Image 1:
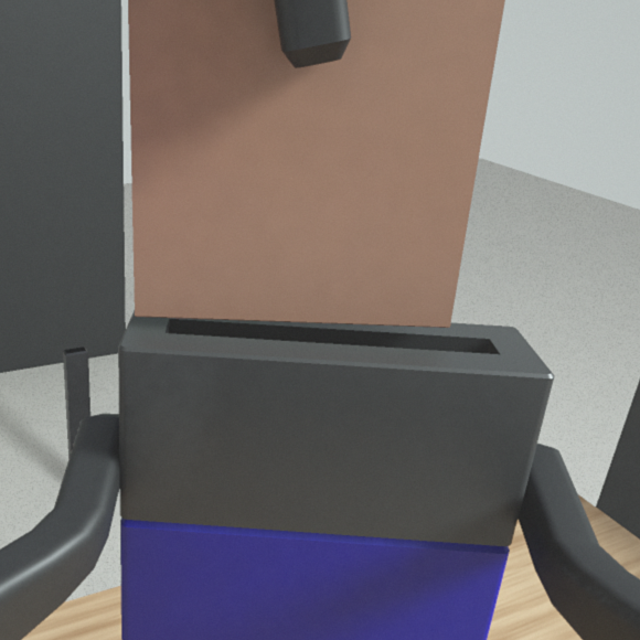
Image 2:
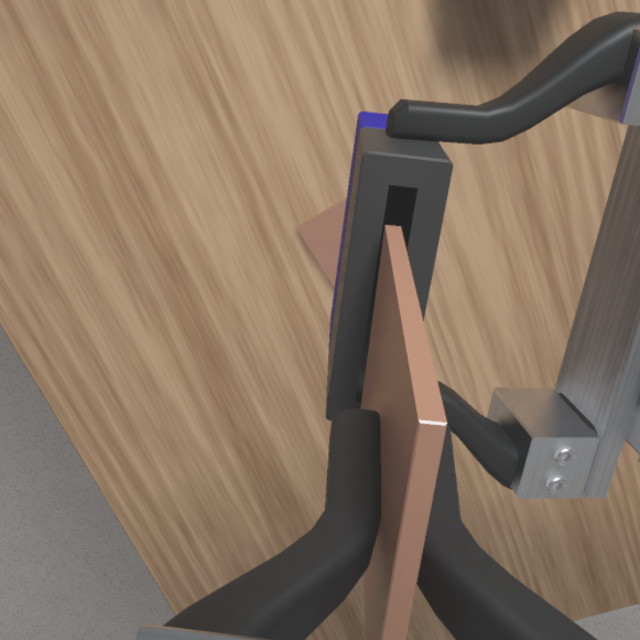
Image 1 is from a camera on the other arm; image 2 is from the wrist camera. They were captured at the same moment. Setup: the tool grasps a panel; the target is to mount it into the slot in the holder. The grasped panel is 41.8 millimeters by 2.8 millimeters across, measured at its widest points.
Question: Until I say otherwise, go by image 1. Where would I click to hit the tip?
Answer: (291, 318)

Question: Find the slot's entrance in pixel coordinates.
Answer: (329, 336)

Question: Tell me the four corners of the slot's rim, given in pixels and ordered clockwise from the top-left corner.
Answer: (169, 318), (489, 338), (500, 354), (164, 333)

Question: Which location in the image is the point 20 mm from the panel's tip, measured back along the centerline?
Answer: (302, 169)

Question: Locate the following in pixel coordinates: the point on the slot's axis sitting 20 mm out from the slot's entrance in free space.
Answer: (347, 188)

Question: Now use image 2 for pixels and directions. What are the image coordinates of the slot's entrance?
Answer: (384, 301)

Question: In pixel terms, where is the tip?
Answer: (378, 331)

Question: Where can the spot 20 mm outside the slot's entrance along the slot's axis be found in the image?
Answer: (390, 348)

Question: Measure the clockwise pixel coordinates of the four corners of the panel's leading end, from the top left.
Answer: (384, 224), (400, 226), (372, 426), (358, 424)

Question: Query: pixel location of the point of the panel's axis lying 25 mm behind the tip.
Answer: (385, 400)

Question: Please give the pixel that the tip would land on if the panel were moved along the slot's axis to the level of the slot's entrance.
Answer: (377, 327)

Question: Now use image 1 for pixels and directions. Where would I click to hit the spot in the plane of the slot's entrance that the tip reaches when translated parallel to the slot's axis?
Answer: (289, 332)

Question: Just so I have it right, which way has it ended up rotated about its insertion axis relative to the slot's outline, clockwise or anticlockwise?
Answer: Anticlockwise

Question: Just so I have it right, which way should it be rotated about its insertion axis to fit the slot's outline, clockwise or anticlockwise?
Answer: Clockwise

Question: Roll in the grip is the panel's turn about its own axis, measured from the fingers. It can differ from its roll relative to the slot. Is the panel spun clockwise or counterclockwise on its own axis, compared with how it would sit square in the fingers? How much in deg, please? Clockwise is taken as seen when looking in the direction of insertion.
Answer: 0.0°

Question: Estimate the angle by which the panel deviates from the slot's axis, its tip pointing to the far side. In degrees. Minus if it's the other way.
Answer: 0.4

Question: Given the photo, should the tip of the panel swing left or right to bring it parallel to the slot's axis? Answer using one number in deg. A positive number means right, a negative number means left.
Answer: -1.0

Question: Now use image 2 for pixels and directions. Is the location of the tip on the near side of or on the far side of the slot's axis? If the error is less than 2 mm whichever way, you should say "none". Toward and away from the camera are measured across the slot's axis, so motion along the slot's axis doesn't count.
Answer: far side

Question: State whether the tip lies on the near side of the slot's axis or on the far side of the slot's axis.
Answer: far side
